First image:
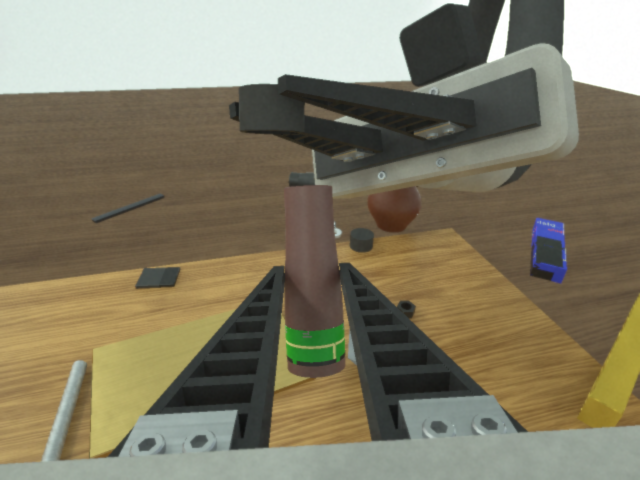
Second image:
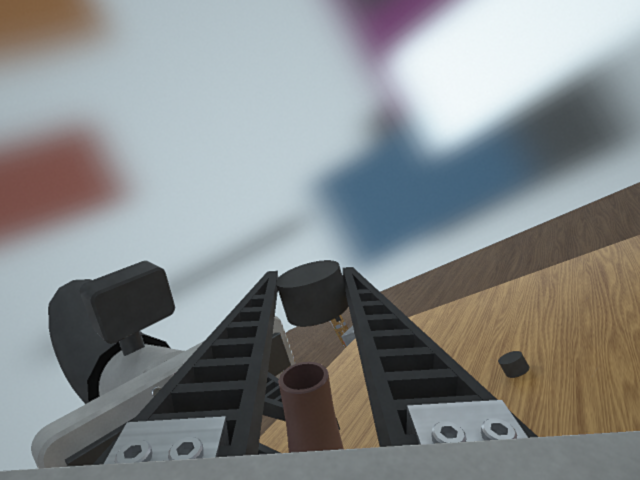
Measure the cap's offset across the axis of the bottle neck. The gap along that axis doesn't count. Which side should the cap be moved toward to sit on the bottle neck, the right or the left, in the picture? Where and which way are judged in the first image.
right

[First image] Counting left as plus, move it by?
-11.7 mm

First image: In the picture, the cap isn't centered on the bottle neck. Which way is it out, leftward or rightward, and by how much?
Leftward, 11.7 mm

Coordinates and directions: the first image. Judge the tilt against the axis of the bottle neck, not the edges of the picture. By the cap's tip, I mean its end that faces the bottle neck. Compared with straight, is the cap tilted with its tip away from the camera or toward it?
It's tilted with its tip away from the camera.

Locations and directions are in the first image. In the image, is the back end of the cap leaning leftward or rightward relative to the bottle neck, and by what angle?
Rightward, 3°
